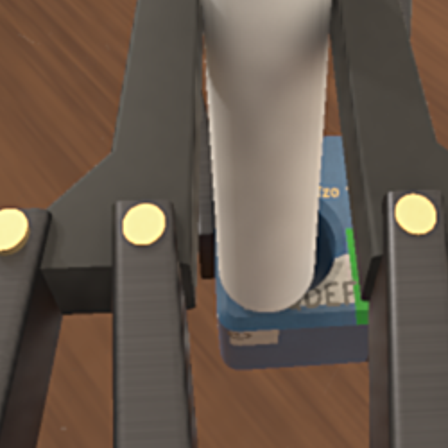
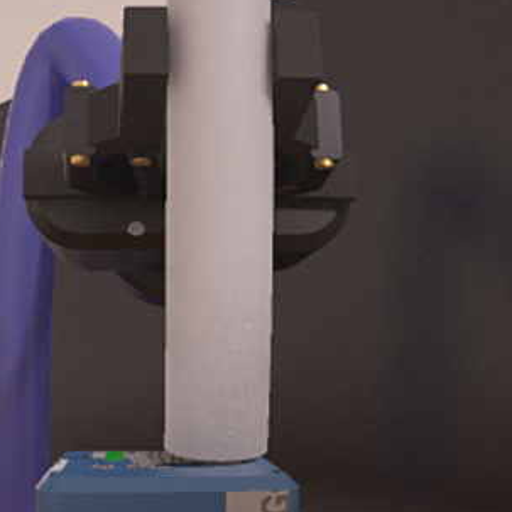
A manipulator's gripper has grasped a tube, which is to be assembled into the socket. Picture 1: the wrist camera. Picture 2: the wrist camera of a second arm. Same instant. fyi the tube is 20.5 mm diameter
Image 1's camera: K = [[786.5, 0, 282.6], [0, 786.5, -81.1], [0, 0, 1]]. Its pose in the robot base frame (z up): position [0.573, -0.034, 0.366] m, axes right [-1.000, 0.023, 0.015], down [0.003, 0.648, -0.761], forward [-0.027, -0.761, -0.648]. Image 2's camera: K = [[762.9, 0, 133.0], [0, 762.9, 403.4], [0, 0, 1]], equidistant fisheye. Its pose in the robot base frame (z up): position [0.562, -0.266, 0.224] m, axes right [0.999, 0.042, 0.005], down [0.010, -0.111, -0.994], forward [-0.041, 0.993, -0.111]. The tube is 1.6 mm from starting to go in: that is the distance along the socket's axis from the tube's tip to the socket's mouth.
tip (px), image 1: (266, 265)
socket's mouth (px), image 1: (289, 242)
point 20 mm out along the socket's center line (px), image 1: (292, 200)
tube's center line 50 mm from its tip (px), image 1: (266, 112)
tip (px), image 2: (215, 447)
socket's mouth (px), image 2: (191, 459)
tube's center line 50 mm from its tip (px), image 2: (219, 195)
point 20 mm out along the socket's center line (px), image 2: (191, 355)
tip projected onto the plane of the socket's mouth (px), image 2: (215, 455)
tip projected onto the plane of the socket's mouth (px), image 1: (266, 268)
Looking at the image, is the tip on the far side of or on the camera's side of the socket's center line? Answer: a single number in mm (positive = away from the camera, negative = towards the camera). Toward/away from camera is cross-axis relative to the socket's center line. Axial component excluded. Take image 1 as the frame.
-6
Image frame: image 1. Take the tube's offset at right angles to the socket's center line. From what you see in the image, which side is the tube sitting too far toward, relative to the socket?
The left
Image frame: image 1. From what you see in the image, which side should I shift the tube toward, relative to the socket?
The right
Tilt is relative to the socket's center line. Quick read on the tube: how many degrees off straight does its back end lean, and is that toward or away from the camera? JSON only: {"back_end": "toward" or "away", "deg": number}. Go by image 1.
{"back_end": "away", "deg": 8}
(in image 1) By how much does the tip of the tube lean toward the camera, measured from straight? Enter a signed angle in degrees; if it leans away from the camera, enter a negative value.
8°
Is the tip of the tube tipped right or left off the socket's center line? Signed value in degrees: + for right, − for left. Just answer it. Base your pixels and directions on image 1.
1
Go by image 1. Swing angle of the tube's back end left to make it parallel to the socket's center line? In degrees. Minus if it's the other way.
-1
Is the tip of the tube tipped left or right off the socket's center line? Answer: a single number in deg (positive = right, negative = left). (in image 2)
-1
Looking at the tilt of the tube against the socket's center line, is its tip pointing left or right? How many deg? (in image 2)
left, 1°
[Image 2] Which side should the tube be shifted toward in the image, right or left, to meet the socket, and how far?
Left, 5 mm
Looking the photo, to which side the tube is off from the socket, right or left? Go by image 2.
Right
